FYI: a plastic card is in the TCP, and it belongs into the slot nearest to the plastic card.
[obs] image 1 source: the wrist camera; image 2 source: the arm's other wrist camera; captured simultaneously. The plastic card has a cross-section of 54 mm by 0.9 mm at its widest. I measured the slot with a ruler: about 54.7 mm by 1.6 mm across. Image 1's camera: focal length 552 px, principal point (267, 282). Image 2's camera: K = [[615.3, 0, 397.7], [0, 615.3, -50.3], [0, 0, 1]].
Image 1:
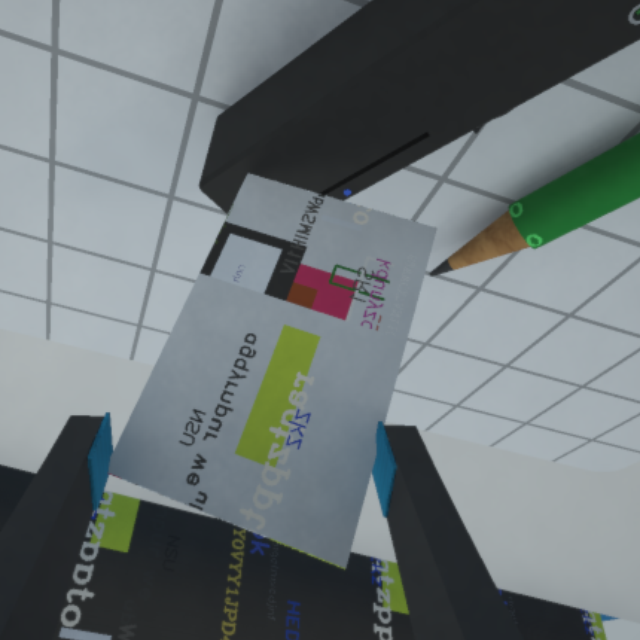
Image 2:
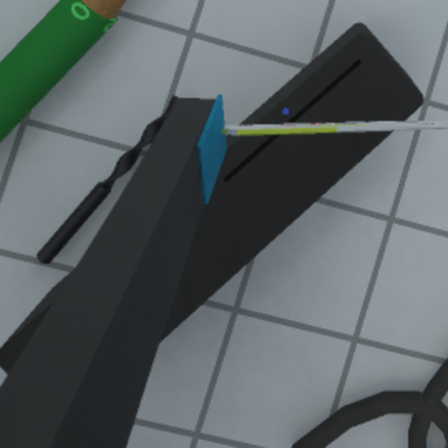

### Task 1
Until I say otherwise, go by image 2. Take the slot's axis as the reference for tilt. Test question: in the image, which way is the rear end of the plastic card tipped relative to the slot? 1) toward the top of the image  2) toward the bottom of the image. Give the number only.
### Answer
1

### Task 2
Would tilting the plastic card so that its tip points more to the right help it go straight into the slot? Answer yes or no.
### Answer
yes

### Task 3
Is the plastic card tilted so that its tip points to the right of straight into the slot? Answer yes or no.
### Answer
no

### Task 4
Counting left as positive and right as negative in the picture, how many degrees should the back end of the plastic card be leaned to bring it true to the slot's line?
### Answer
15°

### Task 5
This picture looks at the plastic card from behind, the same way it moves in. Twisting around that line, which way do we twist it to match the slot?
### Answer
Counterclockwise.
